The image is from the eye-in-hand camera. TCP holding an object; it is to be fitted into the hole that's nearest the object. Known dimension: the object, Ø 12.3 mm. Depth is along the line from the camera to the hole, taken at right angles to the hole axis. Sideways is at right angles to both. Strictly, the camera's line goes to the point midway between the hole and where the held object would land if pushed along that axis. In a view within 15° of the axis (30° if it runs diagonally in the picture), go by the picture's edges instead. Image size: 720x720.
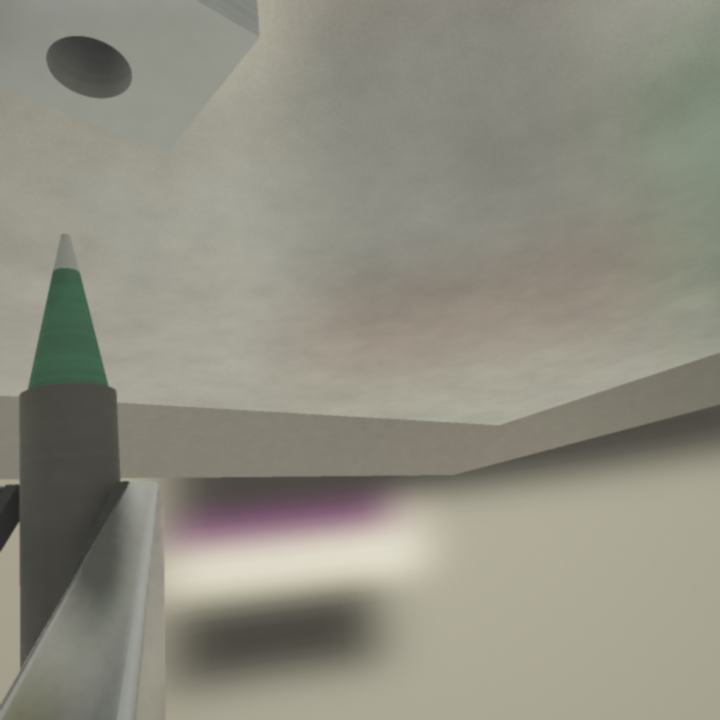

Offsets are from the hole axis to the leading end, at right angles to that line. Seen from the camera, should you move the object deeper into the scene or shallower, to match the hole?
Shallower

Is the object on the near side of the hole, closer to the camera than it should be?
No

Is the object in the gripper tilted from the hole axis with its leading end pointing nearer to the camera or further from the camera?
Nearer

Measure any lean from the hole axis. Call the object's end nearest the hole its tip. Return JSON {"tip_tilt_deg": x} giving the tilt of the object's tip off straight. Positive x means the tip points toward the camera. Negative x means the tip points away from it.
{"tip_tilt_deg": 3}

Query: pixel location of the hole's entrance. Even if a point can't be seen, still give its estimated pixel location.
(90, 69)

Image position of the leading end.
(65, 235)

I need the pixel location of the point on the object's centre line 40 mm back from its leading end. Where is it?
(72, 505)

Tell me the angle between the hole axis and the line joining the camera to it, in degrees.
46°

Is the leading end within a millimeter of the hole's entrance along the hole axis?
No

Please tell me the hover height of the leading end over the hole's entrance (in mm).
30.9 mm

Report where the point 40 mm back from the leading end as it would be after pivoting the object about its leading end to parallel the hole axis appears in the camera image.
(49, 505)

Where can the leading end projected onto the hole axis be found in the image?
(82, 230)

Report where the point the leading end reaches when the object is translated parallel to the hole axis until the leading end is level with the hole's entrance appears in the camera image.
(75, 75)
